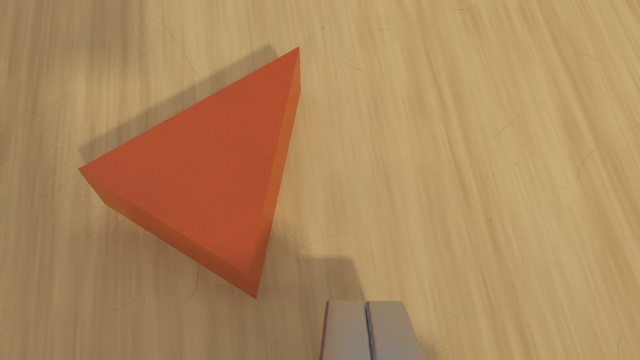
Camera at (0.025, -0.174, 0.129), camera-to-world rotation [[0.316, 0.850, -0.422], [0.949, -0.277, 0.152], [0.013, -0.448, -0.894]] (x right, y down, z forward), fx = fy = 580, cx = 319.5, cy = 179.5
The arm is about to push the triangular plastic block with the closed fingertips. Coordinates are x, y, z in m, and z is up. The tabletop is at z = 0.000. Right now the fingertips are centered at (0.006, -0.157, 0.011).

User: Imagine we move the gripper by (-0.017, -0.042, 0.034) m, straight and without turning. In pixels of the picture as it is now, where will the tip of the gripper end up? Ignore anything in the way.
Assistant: (74, 275)

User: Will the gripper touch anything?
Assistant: No

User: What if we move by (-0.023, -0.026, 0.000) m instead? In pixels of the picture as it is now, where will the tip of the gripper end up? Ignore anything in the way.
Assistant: (209, 276)
